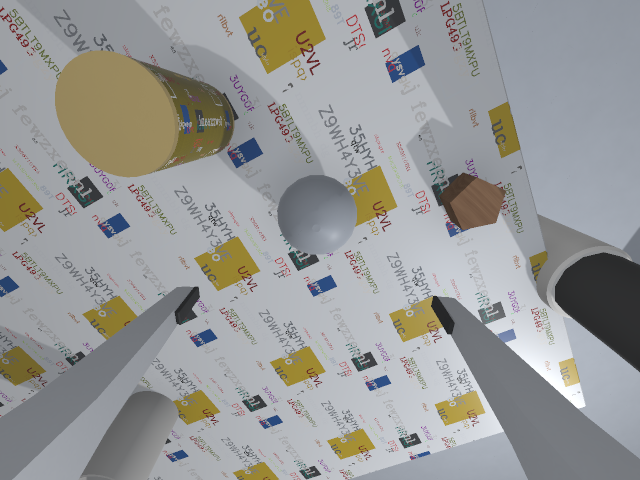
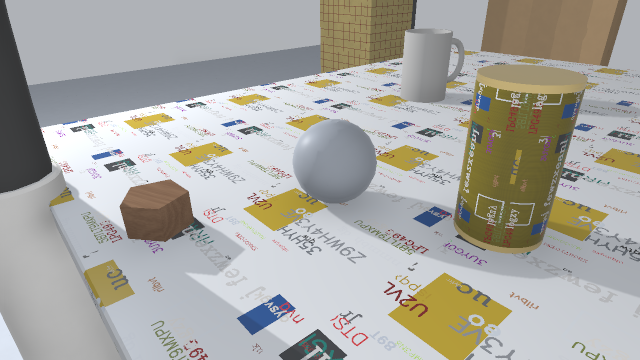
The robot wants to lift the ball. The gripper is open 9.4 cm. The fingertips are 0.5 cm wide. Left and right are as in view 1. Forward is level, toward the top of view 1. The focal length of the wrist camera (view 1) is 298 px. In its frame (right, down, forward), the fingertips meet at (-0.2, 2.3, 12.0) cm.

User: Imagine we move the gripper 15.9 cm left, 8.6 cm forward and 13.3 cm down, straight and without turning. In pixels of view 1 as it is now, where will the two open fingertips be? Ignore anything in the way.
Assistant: (33, 89) and (163, 95)

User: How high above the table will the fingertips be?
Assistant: 6.5 cm

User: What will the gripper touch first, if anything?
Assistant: The can

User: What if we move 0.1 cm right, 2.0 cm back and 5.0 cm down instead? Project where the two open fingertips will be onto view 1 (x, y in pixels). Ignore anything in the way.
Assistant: (239, 276) and (399, 282)

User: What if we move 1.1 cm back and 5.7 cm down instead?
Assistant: (239, 257) and (396, 264)
